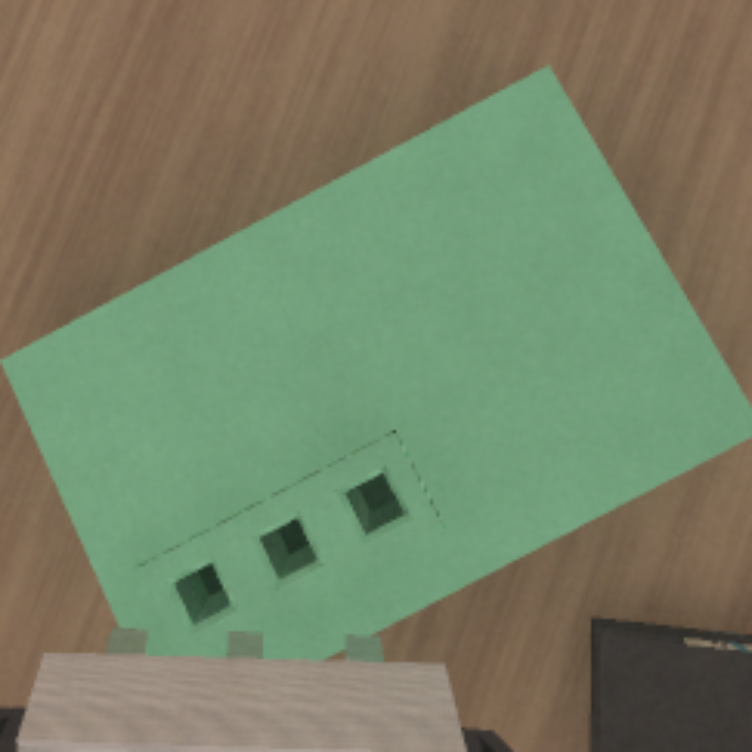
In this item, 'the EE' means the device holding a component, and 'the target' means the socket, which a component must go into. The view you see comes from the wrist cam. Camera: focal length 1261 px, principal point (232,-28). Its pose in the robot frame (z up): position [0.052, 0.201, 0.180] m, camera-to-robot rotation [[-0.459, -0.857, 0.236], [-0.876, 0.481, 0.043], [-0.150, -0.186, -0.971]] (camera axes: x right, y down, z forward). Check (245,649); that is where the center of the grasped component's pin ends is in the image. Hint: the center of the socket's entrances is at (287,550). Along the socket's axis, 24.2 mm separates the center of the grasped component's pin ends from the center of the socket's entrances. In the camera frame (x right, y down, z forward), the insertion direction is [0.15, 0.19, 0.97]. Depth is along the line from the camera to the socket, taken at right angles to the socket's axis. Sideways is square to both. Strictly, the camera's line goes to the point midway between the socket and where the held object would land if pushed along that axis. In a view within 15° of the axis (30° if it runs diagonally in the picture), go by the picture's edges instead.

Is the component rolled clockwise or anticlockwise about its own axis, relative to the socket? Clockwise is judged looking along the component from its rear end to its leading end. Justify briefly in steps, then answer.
Across its leading end, its midline runs from (111,645) to (379,653)
Matched to the socket, that would run from (127,711) to (363,587)
So it's rolled about 30° clockwise
Final answer: Clockwise
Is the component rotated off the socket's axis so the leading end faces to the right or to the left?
Left
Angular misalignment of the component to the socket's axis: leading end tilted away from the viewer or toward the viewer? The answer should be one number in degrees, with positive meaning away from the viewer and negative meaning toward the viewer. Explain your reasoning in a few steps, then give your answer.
Leading end at (245,649)
10 mm back along its center line: (243,707)
If it were straight, that would be at (230,684)
The difference has a component of 15.1 px away from the viewer
At about 11.08 px/mm, that's 15.1 / 11.08 = 1.4 mm
Its rear end leans asin(1.4 / 10) = 8° that way, so its leading end points toward the viewer
Final answer: -8
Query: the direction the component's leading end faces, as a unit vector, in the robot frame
[0.24, 0.01, -0.97]
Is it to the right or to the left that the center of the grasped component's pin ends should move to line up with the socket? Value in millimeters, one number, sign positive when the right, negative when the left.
0.1
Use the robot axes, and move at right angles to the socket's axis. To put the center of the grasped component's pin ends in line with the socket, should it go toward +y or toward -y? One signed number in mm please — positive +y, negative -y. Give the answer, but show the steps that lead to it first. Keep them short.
Move to the right ≈ 0.1 mm, along [-0.79, -0.62, 0.00]
Move away from the viewer ≈ -4.1 mm, along [-0.62, 0.79, 0.00]
y: 0.1 × -0.62 + -4.1 × 0.79 = -3.3 mm
Final answer: -3.3
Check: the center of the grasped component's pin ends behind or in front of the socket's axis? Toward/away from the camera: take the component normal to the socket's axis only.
Behind
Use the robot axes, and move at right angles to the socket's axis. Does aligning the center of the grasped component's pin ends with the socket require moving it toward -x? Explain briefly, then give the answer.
Move to the right ≈ 0.1 mm, along [-0.79, -0.62, 0.00]
Move away from the viewer ≈ -4.1 mm, along [-0.62, 0.79, 0.00]
x: 0.1 × -0.79 + -4.1 × -0.62 = 2.5 mm
Final answer: No
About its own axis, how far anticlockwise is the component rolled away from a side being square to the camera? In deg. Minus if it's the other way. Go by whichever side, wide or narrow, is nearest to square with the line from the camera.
1
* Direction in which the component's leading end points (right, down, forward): [0.03, -0.02, 1.00]
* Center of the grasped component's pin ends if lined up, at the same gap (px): (262,611)
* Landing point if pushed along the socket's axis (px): (273,582)
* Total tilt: 14 deg
